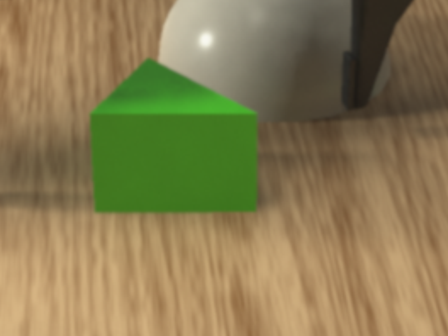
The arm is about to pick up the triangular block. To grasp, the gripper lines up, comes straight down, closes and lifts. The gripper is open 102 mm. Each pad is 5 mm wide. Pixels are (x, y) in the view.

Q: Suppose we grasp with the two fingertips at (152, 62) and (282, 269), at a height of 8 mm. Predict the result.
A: It's held firmly, and lifts cleanly.
